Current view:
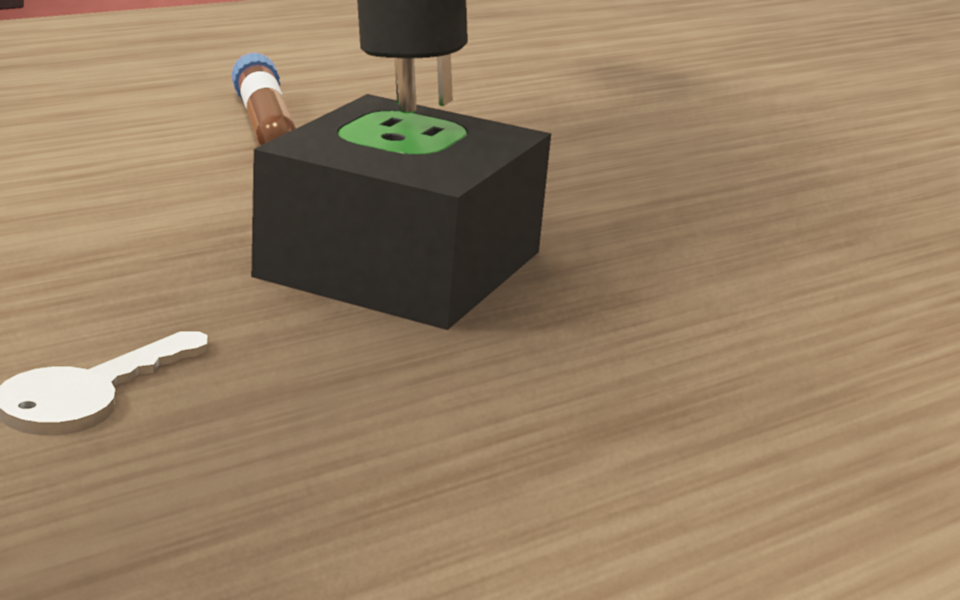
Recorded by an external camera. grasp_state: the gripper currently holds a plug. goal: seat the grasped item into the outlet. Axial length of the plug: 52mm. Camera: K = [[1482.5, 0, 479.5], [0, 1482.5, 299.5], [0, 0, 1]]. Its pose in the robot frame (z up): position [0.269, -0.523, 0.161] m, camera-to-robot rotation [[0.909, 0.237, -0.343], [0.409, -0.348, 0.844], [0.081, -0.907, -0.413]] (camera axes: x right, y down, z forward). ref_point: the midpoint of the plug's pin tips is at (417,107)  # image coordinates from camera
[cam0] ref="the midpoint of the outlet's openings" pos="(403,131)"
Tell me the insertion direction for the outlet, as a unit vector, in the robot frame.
[0.00, 0.00, -1.00]

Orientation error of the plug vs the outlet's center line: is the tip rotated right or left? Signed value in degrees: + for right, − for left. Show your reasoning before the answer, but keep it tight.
Tip at (417,107)
20 mm back along its center line: (413,34)
If it were straight, that would be at (421,35)
The difference has a component of 8.5 px left
At about 3.73 px/mm, that's 8.5 / 3.73 = 2.3 mm
Its upper end leans asin(2.3 / 20) = 7° that way, so its tip points right
Final answer: 7

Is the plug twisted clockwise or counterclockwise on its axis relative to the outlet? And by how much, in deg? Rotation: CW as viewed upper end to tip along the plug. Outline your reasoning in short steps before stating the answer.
Across its tip, its midline runs from (393,105) to (440,108)
Matched to the outlet, that would run from (394,105) to (440,108)
So it's rolled about 2° counterclockwise
Final answer: counterclockwise, 2°

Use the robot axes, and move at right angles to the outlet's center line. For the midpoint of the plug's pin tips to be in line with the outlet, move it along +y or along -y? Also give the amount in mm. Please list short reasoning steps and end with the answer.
Move right ≈ -3.3 mm, along [0.90, 0.43, 0.00]
Move to the far side ≈ -8.1 mm, along [-0.43, 0.90, 0.00]
y: -3.3 × 0.43 + -8.1 × 0.9 = -8.7 mm
Final answer: -y, 8.7 mm

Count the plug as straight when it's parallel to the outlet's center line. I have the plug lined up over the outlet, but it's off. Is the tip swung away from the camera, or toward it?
Toward the camera.

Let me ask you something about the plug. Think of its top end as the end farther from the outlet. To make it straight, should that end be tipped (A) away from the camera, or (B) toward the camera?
B

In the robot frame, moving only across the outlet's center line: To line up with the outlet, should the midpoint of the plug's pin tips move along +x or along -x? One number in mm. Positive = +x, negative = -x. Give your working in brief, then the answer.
Move right ≈ -3.3 mm, along [0.90, 0.43, 0.00]
Move to the far side ≈ -8.1 mm, along [-0.43, 0.90, 0.00]
x: -3.3 × 0.9 + -8.1 × -0.43 = 0.5 mm
Final answer: 0.5

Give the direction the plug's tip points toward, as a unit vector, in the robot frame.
[0.14, -0.03, -0.99]

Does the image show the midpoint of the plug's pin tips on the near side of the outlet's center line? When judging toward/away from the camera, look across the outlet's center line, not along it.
no

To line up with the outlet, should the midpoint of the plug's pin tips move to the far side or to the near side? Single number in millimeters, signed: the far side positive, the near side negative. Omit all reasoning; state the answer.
-8.1

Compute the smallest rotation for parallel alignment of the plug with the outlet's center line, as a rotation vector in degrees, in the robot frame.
[1, 8, 0]

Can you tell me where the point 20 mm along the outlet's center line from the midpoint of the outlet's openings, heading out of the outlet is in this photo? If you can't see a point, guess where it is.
(407,59)

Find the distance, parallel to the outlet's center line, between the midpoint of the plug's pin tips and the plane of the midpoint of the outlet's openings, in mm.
4.5 mm

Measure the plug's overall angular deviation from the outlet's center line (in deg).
8°
